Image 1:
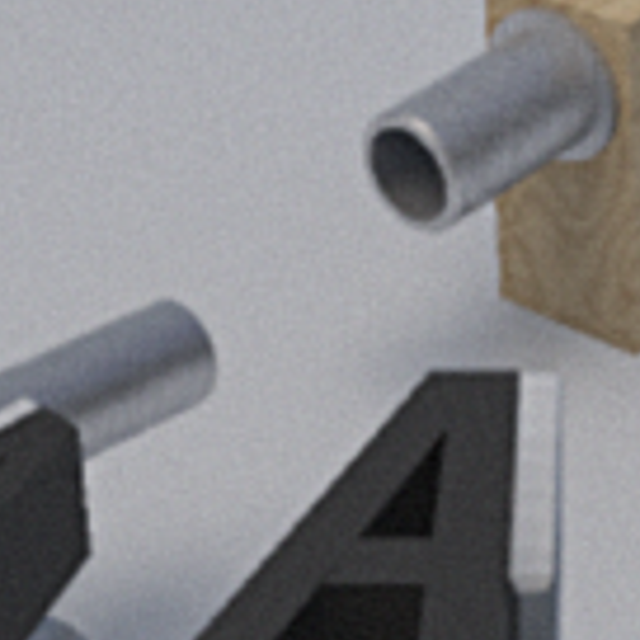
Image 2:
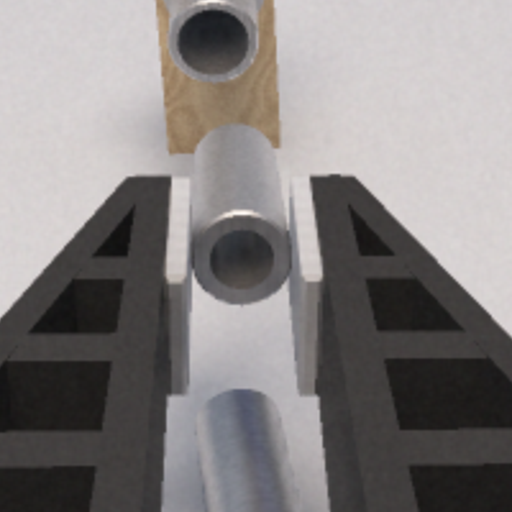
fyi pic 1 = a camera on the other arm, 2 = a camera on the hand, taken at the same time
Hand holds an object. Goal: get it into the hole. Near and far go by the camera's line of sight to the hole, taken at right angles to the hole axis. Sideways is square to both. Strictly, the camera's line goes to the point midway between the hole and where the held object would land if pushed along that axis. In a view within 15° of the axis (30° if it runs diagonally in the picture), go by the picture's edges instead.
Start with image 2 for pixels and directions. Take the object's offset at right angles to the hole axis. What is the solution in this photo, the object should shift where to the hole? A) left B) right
A
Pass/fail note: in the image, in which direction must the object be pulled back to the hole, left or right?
Left
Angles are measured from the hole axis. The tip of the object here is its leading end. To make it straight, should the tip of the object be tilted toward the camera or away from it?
The tip should be tilted 9° toward the camera.
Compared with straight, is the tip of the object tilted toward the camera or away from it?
The tip is tilted 9° away from the camera.
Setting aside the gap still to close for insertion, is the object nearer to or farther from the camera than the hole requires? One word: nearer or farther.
farther
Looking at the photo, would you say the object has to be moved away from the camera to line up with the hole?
No
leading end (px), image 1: [178, 352]
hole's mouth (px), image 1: [408, 174]
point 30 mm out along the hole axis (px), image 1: [196, 306]
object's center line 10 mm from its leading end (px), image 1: [97, 390]
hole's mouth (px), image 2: [213, 42]
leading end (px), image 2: [234, 163]
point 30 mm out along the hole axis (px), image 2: [212, 136]
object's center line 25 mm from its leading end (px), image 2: [241, 249]
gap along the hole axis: 35 mm
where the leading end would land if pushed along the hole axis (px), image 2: [231, 48]
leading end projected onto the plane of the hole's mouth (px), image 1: [428, 192]
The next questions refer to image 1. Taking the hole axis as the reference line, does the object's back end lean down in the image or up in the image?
up
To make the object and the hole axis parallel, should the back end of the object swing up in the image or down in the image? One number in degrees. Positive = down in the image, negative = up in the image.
6
